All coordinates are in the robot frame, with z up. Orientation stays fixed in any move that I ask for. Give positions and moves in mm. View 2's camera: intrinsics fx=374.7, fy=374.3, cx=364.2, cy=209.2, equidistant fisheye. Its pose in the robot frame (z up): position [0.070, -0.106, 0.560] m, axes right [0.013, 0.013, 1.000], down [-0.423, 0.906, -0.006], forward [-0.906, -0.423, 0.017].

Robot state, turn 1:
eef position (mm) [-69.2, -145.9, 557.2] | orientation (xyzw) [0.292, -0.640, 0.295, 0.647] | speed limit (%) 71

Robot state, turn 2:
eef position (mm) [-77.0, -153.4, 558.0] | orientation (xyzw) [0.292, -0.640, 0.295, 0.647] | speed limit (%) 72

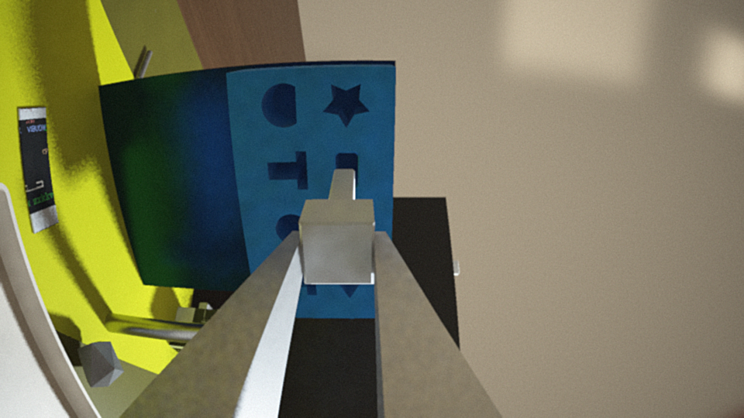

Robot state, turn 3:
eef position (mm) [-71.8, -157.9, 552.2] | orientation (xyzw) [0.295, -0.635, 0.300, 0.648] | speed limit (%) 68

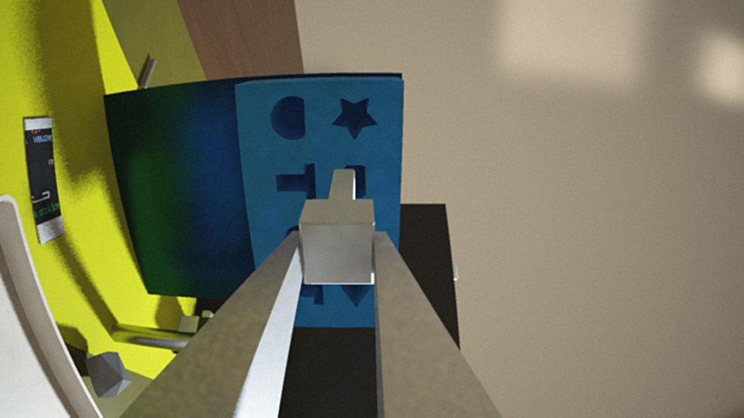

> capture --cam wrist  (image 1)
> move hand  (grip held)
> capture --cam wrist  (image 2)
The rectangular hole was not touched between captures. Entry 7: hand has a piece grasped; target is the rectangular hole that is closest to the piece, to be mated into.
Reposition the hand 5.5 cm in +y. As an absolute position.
[-71.8, -102.9, 552.2]
